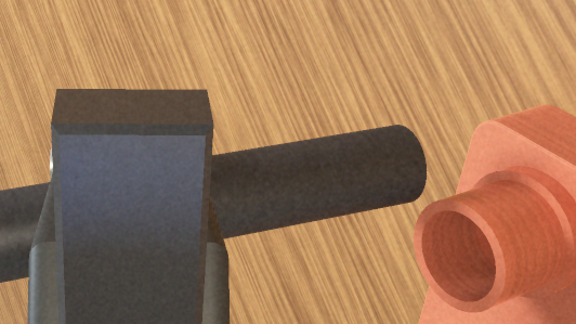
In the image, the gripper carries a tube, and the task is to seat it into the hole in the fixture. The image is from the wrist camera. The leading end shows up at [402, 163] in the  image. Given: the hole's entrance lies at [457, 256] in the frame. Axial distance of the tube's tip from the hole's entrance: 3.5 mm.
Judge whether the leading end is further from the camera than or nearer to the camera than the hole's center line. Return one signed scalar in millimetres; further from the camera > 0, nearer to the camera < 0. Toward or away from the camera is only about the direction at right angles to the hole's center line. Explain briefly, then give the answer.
Leading end at [402, 163], hole at [457, 256]
Gap along the axis ≈ 3.5 mm
Pushed straight in, it lands at [414, 159]
Its miss has a component of 4.8 px further from the camera
Scale that way ≈ 3.42 px/mm
Offset = 4.8 / 3.42 = 1.4 mm
=> 1.4

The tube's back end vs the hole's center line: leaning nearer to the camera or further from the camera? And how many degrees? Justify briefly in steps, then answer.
If it were straight, the tube would be seen about 48° from end-on
It's seen about 56° from end-on
Its back end leans 56 - 48 = 8° further from the camera, so its leading end points nearer to the camera
=> 8 degrees further

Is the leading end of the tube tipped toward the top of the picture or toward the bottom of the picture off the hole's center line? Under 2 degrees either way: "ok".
down

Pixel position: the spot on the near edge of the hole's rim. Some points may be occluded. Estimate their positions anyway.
[491, 247]

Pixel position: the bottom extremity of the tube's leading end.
[412, 201]
